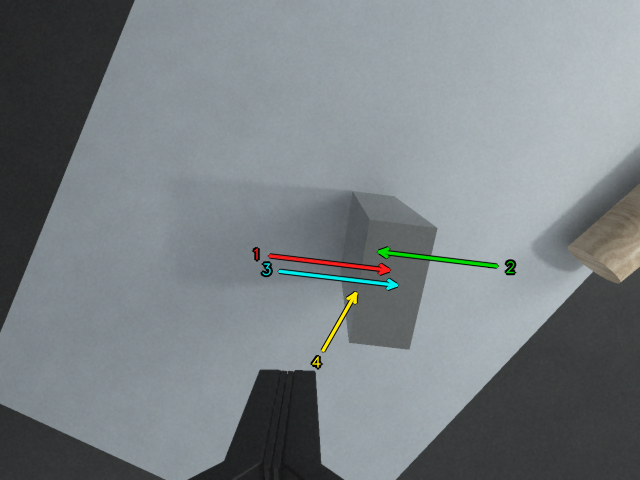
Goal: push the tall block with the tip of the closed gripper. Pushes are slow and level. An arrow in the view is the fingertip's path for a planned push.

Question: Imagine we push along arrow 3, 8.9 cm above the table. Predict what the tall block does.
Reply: It starts to tip over.
